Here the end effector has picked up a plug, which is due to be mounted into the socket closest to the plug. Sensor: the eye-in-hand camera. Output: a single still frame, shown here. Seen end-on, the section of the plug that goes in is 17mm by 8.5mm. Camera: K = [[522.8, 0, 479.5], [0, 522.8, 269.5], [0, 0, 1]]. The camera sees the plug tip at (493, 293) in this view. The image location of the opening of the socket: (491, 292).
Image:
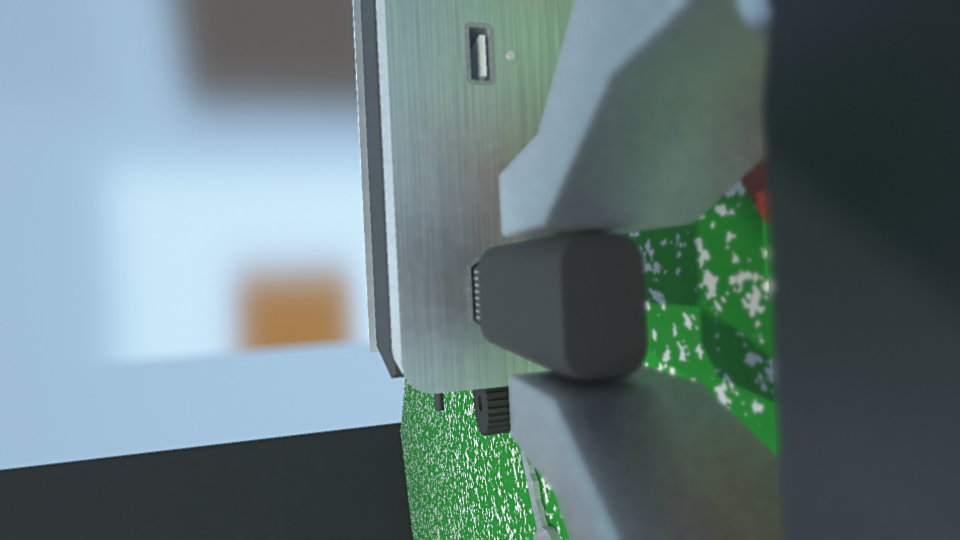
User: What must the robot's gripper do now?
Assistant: It's lined up and straight, so push it straight in.
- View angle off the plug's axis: 16.2°
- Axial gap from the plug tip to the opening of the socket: 0.0018 m
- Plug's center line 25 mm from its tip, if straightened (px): (530, 298)
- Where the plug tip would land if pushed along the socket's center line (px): (490, 293)
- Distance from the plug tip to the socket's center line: 0.0001 m
